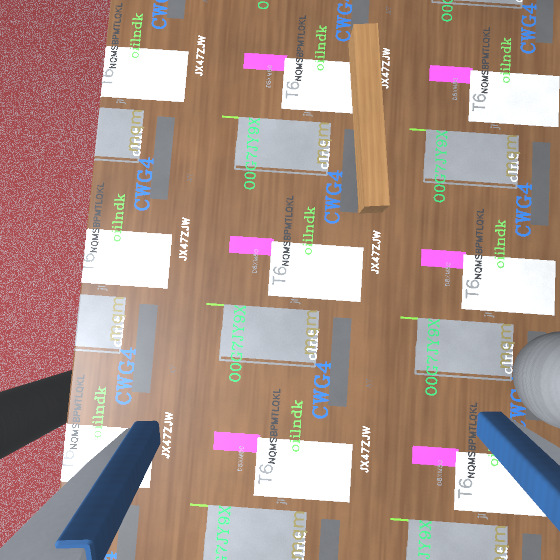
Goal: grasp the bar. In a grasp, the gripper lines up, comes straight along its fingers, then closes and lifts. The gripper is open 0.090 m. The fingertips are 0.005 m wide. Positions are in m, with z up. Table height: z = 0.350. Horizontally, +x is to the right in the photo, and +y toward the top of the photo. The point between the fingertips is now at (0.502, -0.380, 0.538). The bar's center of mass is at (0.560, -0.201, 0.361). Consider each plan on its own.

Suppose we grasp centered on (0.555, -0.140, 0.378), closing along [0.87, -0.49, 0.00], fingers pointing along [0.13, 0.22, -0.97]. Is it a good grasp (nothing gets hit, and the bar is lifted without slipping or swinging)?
No.

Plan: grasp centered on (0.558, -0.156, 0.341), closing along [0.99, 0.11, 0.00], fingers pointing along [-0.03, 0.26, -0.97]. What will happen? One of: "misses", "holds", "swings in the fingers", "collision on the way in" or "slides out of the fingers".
collision on the way in

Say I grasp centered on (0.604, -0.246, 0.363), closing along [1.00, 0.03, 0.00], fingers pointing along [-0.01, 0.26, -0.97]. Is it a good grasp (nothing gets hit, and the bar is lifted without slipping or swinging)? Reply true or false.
false

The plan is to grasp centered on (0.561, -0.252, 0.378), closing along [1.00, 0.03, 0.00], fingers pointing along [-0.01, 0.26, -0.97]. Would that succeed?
No.
